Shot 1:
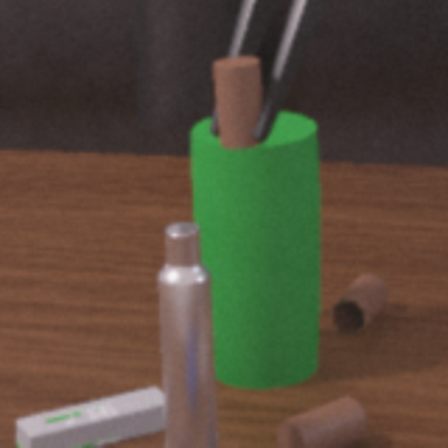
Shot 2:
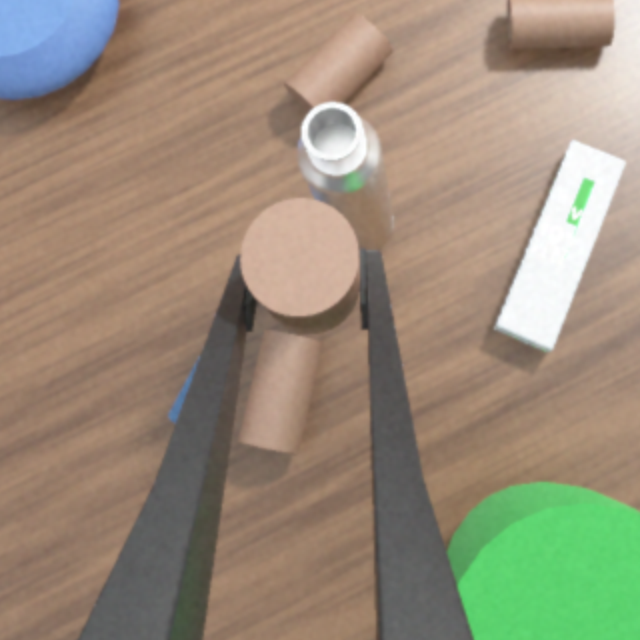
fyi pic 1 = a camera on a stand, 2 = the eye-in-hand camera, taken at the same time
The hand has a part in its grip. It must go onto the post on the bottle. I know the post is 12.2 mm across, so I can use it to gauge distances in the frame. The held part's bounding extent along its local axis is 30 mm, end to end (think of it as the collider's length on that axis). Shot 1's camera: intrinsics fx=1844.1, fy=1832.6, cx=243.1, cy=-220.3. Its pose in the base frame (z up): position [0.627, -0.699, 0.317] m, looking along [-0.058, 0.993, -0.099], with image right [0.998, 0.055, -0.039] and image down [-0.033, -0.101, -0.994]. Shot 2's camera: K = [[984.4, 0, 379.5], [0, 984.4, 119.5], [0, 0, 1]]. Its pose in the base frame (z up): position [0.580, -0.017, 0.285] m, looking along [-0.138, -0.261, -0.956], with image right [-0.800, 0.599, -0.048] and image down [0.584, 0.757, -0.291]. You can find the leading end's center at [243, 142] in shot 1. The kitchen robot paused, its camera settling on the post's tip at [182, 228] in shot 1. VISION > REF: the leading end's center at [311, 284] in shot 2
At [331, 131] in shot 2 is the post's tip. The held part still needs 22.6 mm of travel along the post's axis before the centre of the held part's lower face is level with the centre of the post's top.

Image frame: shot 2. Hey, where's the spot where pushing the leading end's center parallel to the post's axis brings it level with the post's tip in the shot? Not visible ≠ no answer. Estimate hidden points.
[324, 300]

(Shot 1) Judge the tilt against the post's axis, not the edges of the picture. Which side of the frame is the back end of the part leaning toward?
Left

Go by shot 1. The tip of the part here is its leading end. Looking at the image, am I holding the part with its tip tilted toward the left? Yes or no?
No

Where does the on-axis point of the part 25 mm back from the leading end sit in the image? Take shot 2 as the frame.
[302, 261]

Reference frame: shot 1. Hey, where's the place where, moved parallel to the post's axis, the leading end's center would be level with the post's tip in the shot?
[245, 202]

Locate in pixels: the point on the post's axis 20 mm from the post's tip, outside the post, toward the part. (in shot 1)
[180, 173]

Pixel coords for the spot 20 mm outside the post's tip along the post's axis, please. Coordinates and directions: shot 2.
[321, 100]

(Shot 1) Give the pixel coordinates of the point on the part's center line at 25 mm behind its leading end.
[237, 75]

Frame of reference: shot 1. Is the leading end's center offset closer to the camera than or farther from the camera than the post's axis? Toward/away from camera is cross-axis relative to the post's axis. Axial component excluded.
farther

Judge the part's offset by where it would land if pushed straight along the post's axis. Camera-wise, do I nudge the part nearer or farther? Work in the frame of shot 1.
nearer

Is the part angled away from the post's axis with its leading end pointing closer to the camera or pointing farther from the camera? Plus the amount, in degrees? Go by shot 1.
closer, 2°
